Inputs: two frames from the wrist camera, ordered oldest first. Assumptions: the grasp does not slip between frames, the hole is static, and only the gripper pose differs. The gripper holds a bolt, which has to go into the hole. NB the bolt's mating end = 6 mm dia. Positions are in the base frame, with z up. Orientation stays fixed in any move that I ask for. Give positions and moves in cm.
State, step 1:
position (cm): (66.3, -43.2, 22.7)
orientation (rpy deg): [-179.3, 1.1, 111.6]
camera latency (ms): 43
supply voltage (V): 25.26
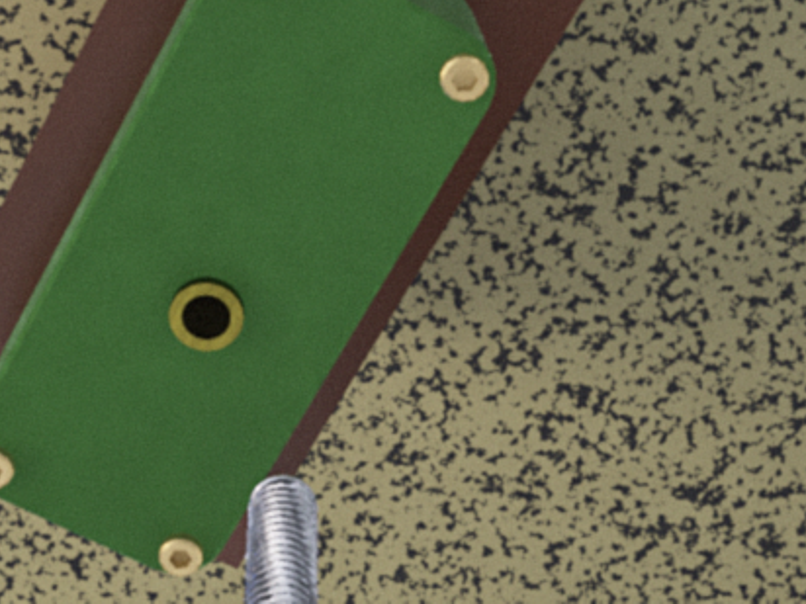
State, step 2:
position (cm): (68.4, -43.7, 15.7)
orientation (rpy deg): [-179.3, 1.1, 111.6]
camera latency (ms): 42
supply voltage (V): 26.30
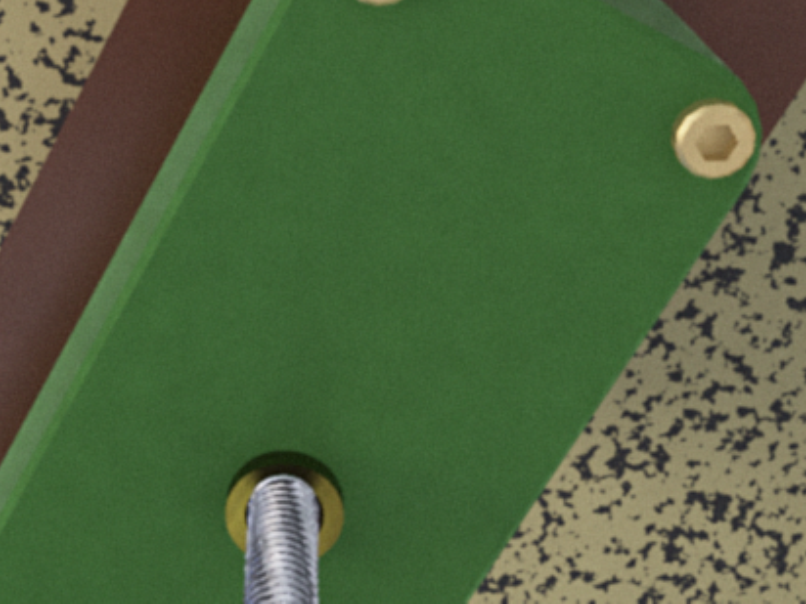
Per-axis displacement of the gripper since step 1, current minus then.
(2.1, -0.5, -7.0)
